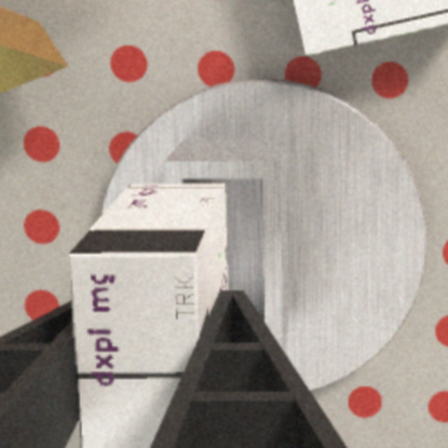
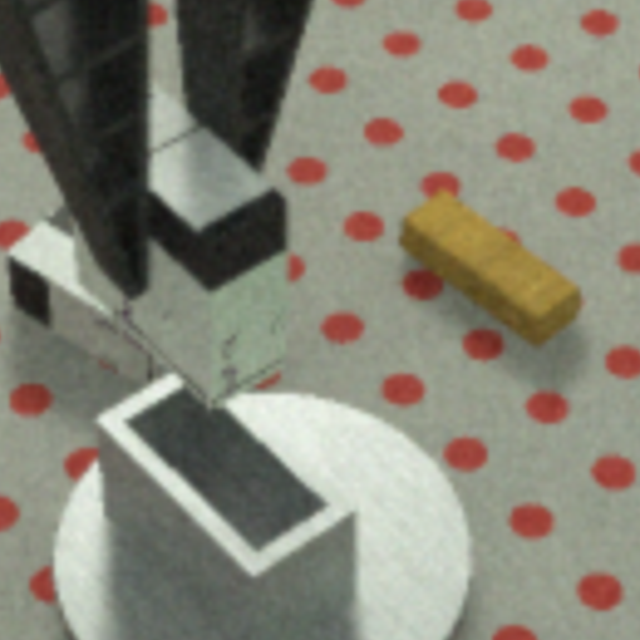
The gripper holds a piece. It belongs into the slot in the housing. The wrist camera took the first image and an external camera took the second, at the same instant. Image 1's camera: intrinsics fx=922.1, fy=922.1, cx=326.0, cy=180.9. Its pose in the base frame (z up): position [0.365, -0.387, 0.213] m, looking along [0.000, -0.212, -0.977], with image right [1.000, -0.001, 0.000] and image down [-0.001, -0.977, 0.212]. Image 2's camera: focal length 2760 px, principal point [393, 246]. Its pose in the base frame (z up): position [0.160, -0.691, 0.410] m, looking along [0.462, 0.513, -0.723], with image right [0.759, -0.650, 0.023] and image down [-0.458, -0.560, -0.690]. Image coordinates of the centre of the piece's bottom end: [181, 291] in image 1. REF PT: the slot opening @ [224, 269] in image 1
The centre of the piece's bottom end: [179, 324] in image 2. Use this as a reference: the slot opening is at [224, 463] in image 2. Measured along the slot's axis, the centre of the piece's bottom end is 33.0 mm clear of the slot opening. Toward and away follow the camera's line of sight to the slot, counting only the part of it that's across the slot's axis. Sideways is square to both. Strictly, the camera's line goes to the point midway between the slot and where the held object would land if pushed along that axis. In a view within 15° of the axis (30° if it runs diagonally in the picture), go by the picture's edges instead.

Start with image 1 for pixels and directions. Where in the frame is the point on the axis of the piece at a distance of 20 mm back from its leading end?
[163, 337]
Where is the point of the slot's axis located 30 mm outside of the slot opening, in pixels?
[206, 322]
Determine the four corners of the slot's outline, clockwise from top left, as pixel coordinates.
[182, 178], [262, 178], [265, 356], [188, 356]
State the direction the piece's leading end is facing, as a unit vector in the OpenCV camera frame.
[-0.02, -0.21, 0.98]
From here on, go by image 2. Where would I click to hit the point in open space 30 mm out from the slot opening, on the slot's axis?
[221, 349]
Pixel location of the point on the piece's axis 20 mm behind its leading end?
[177, 241]
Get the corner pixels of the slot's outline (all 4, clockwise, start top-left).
[123, 421], [195, 377], [329, 505], [256, 553]
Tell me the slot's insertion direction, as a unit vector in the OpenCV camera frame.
[-0.02, 0.69, 0.72]
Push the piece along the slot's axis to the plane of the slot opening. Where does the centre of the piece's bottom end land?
[186, 450]
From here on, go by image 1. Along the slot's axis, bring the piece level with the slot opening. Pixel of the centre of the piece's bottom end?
[206, 238]
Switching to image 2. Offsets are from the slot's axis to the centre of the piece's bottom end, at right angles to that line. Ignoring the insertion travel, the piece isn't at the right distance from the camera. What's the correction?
Bring it closer to the camera.
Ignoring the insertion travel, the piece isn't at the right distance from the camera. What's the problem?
It's too far from the camera.
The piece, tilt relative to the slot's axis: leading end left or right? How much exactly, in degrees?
1 degree left
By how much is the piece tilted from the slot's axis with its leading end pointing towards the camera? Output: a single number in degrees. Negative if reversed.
0
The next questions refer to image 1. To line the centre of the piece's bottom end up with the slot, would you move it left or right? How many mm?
5.8 mm right
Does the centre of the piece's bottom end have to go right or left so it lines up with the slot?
Right
